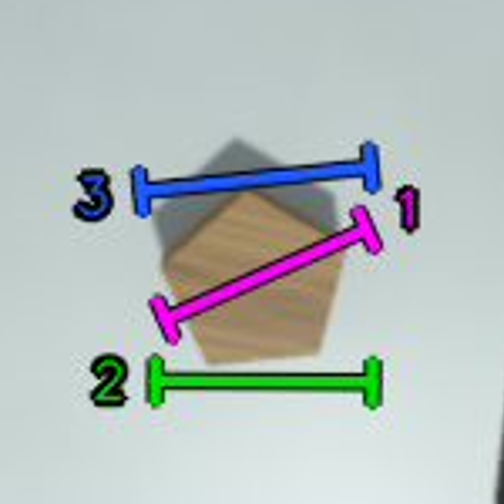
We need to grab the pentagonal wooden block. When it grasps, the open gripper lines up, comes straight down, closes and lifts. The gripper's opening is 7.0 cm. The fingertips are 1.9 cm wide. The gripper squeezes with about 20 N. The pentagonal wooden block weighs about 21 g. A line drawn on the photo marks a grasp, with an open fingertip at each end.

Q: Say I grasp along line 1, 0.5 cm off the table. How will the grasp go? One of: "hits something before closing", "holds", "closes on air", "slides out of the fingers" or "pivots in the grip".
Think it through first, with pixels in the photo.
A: Open fingertips: (165, 319) and (366, 229)
Way in: clear.
The fingers overlap it by 1.2 cm from their tips.
Width at the pads: 5.4 cm
Once gripped, the pads press on it head-on.
Weight: about 21 g
Center of mass: (255, 279), 0.2 cm horizontally from the middle of where it's gripped
The pads can hold that.
Answer: holds
